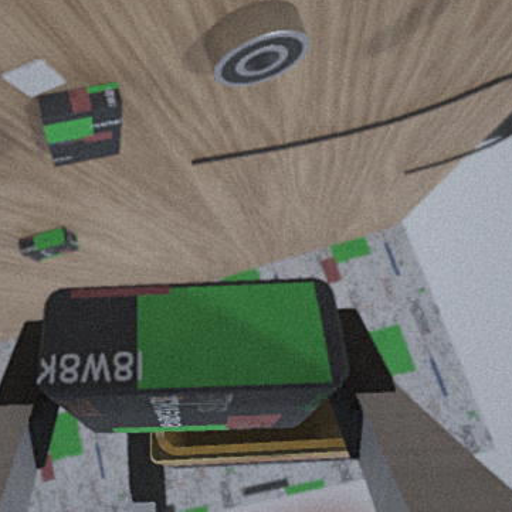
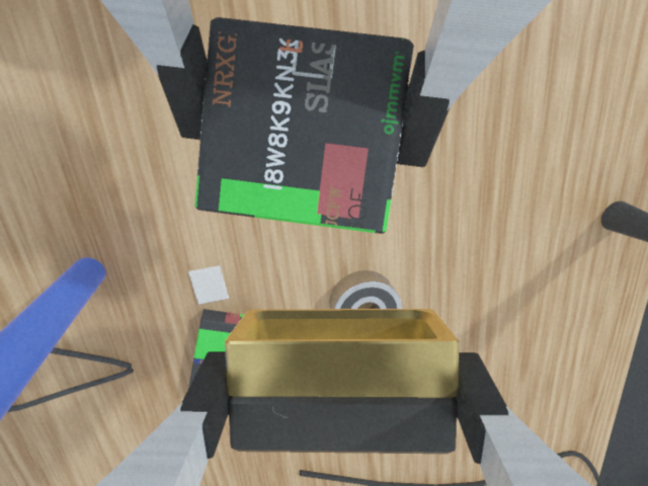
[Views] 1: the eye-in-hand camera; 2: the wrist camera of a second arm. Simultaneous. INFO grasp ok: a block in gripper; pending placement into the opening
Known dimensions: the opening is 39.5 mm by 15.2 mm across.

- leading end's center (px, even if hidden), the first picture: (192, 388)
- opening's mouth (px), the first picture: (253, 402)
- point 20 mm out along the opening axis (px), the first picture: (246, 385)
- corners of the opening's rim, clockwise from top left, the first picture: (161, 372), (341, 358), (356, 436), (163, 447)
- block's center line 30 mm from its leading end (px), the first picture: (190, 345)
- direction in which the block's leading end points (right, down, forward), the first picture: [0.06, 0.53, 0.84]
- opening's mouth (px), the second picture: (339, 323)
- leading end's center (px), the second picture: (292, 219)
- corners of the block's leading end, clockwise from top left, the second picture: (194, 209), (214, 207), (378, 228), (384, 234)
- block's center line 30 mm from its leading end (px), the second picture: (309, 70)
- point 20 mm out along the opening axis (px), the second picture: (338, 231)
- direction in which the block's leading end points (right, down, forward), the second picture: [-0.12, 0.98, 0.13]
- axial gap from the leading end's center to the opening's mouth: 22.5 mm
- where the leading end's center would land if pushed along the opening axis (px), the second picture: (295, 323)
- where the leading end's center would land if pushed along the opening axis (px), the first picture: (208, 407)
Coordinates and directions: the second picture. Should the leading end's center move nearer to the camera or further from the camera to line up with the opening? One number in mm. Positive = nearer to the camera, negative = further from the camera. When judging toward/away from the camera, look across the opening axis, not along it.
0.2
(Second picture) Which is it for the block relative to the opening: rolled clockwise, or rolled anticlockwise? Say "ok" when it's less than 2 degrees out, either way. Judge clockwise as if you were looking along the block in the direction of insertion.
ok
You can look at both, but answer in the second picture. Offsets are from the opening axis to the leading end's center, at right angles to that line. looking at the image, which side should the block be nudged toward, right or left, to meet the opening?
right
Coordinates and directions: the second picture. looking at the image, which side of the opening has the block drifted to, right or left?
left
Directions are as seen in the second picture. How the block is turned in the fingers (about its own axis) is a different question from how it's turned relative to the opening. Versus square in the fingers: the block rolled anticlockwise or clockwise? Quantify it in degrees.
0 degrees
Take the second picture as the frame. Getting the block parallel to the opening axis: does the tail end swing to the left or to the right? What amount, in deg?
left, 8 degrees
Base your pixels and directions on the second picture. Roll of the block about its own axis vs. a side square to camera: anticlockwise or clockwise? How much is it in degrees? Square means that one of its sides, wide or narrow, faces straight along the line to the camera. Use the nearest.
clockwise, 6 degrees
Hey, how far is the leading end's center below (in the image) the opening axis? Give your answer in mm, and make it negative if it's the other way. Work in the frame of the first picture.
0.6
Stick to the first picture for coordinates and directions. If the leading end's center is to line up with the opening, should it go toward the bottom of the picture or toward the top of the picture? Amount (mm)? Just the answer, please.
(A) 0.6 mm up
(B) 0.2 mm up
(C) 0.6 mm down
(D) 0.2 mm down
A
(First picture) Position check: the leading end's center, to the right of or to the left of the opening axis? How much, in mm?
left, 9.6 mm
